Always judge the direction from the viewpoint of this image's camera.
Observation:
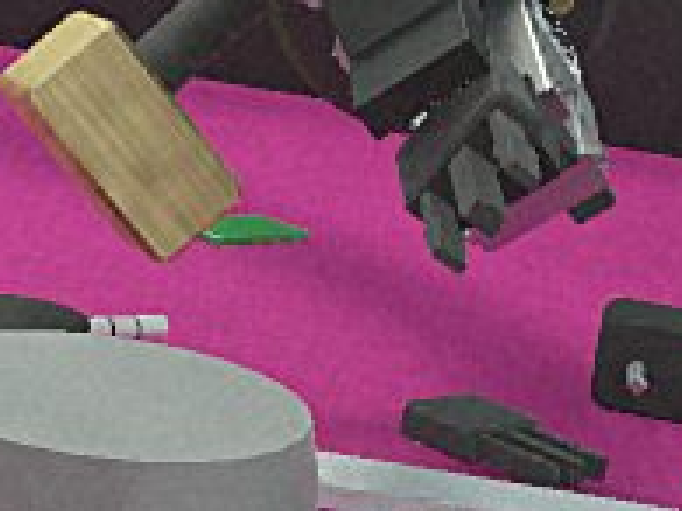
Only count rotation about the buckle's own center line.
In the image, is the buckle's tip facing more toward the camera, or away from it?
Toward
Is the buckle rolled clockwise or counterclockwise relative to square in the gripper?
Counterclockwise
